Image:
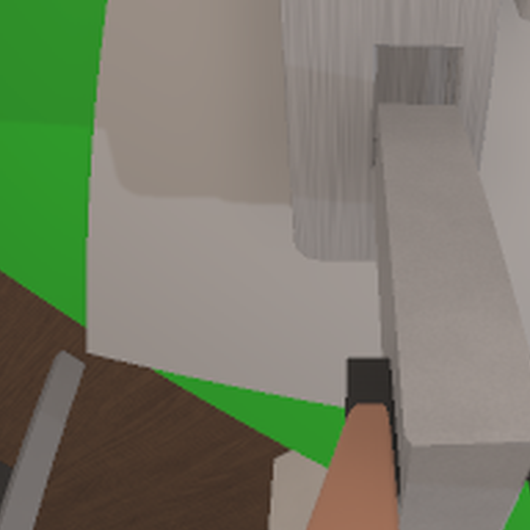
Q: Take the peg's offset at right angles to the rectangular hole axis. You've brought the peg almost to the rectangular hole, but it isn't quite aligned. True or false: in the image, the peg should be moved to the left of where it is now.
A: False
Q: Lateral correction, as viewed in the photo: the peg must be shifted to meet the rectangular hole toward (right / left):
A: Right
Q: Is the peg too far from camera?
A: Yes
